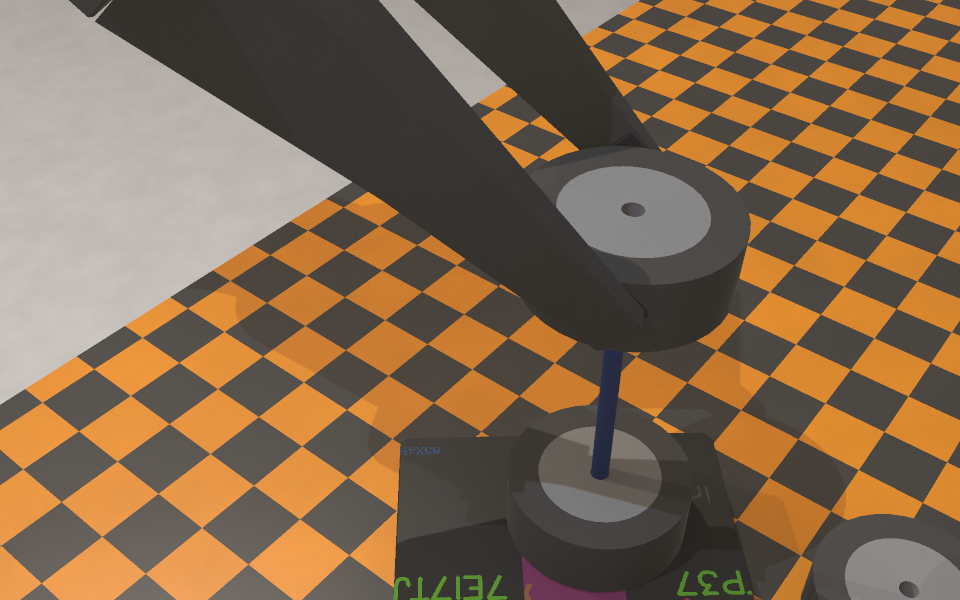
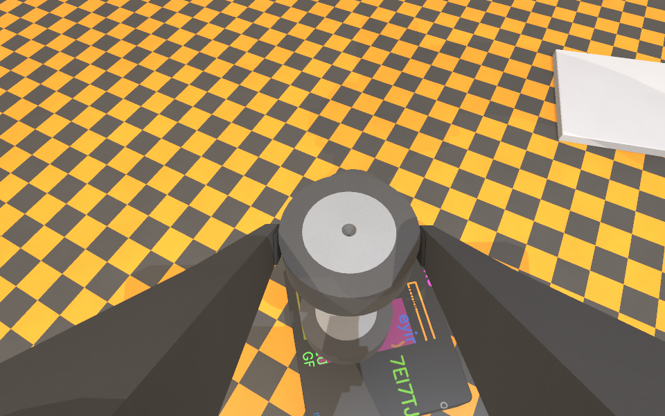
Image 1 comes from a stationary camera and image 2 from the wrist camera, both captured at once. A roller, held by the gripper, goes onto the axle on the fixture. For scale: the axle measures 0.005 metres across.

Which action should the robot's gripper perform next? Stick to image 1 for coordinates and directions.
It's lined up and straight, so push it straight on.
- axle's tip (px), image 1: [613, 348]
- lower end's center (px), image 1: [622, 278]
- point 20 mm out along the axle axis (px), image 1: [621, 287]
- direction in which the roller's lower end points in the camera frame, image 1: [-0.02, 0.75, 0.66]
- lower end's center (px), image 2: [348, 254]
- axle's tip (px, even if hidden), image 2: [347, 276]
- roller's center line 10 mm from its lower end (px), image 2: [348, 242]
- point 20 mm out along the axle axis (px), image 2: [347, 258]
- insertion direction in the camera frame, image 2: [0.02, 0.53, 0.85]
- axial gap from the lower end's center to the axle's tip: 22.9 mm
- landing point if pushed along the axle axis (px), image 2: [347, 276]
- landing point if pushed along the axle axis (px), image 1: [614, 349]
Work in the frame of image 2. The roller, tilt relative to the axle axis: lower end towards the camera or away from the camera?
towards
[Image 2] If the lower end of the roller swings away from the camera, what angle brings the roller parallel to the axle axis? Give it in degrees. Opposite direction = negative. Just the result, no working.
+2
